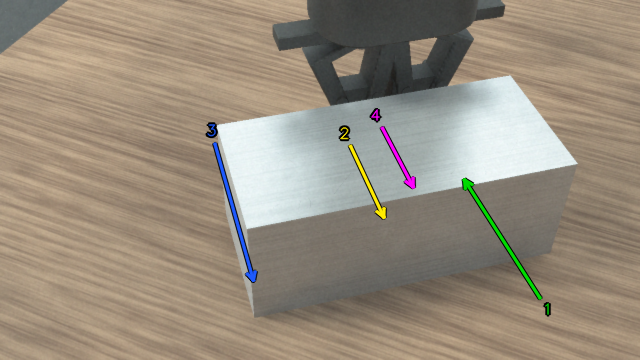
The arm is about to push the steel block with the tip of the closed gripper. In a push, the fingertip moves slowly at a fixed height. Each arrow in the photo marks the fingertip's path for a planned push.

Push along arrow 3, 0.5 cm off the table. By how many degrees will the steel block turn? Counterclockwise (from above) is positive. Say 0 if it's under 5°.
37
